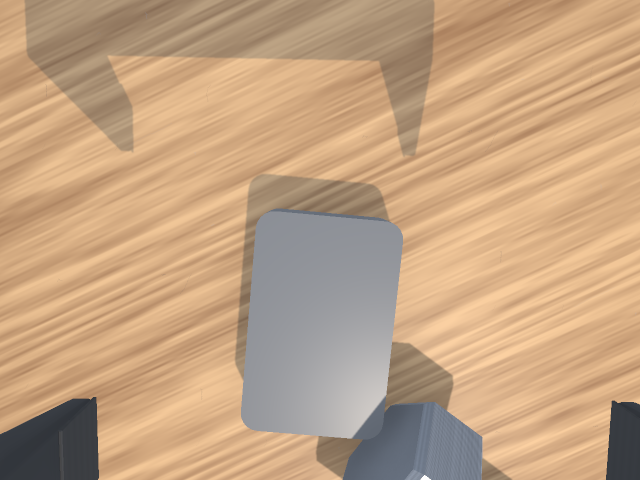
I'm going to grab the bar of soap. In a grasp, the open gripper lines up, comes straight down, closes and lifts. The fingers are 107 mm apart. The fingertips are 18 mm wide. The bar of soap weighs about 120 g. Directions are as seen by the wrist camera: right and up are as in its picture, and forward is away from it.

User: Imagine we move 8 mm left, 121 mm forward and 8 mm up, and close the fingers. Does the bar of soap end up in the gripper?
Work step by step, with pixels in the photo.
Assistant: Open fingertips: (196, 314) and (438, 317)
Their height above the table: 9 mm
Way in: clear.
The fingers overlap it by 18 mm from their tips.
Width at the pads: 60 mm
Once gripped, the pads press on it about 5° from head-on.
Weight: about 120 g
Center of mass: (320, 319), 1 mm horizontally from the middle of where it's gripped
The pads can hold that.
Answer: Yes.

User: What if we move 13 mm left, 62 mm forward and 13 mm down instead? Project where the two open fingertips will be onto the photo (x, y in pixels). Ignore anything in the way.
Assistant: (139, 404) and (465, 406)

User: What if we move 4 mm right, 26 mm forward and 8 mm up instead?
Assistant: (157, 369) and (568, 372)

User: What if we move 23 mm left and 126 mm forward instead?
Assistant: (166, 330) and (402, 333)

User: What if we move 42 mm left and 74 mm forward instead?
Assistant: (68, 357) and (373, 359)

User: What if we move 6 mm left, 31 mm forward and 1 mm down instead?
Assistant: (127, 398) and (523, 401)
